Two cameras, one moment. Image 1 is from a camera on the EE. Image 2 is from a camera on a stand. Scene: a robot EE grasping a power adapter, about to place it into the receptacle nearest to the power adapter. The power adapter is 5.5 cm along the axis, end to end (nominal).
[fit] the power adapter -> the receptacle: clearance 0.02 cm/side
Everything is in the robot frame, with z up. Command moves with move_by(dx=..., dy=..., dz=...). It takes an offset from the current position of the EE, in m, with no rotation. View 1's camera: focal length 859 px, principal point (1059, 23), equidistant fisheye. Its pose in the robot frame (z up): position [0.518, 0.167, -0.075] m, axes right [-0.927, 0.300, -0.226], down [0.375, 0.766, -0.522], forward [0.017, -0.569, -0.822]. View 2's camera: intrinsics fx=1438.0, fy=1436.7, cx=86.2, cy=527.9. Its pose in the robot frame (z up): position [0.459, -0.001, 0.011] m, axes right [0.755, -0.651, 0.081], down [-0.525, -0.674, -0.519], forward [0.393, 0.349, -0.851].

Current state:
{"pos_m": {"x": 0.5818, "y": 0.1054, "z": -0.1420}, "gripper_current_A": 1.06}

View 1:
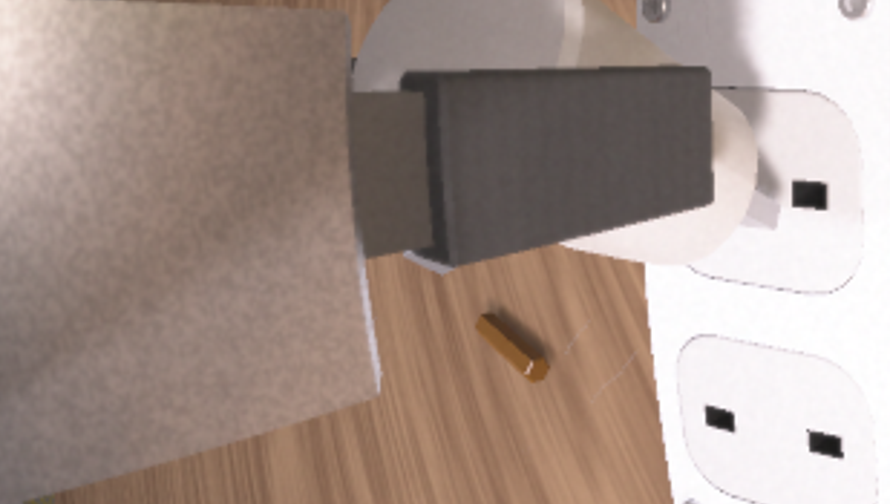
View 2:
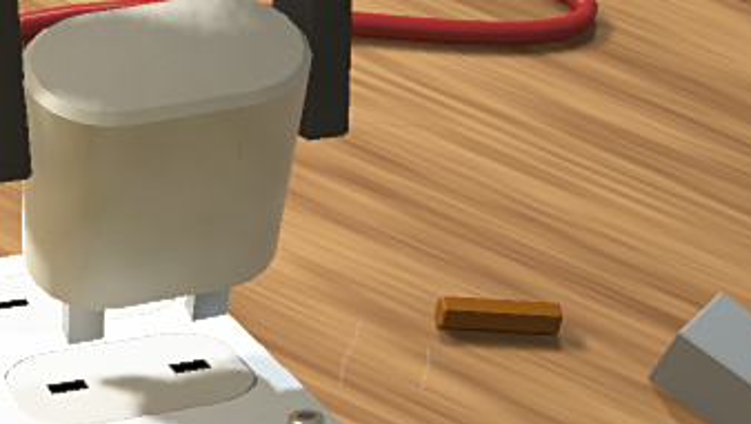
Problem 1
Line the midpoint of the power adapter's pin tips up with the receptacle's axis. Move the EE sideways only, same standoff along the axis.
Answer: move_by(dx=-0.0043, dy=-0.0002, dz=0.0012)
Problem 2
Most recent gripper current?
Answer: 1.06 A
